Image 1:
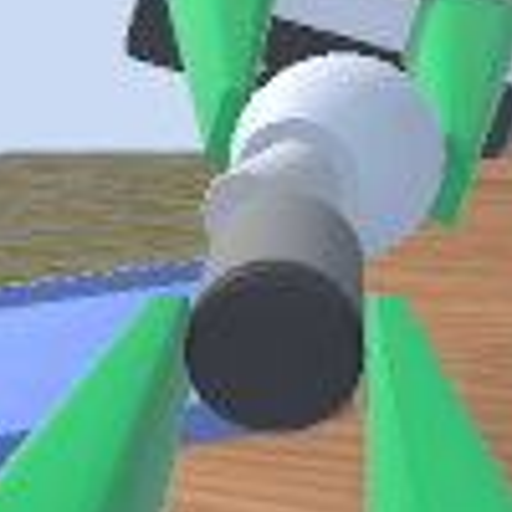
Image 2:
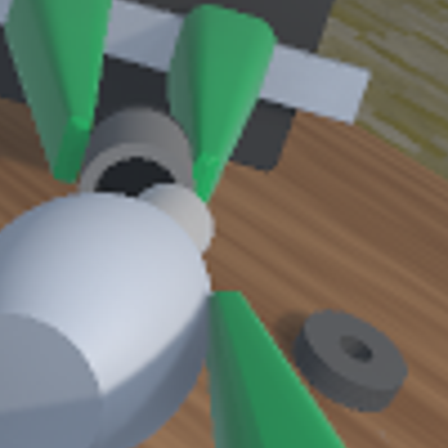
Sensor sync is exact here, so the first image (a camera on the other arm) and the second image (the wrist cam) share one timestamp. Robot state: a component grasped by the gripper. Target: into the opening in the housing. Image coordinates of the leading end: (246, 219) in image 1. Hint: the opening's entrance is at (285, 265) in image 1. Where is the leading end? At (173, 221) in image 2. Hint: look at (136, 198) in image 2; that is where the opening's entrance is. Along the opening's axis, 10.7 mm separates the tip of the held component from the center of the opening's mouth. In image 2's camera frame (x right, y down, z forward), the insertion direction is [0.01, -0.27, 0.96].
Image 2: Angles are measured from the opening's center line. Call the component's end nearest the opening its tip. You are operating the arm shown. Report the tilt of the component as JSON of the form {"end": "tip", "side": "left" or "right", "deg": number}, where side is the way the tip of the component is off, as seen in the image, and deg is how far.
{"end": "tip", "side": "right", "deg": 20}

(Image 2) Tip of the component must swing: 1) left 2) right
1

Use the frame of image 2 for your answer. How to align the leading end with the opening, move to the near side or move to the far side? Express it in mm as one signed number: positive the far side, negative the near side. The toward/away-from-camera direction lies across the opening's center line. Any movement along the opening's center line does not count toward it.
0.1
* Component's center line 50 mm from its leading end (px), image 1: (365, 139)
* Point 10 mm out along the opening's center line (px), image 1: (289, 234)
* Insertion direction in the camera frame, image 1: [0.00, 0.27, -0.96]
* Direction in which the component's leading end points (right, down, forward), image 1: [-0.33, 0.15, -0.93]
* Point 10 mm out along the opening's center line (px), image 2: (135, 221)
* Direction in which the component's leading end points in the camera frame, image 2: [0.35, -0.26, 0.90]
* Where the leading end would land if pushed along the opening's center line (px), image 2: (172, 197)
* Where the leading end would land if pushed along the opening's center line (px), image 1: (239, 252)

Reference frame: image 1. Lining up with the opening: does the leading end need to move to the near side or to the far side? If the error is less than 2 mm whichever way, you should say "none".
none
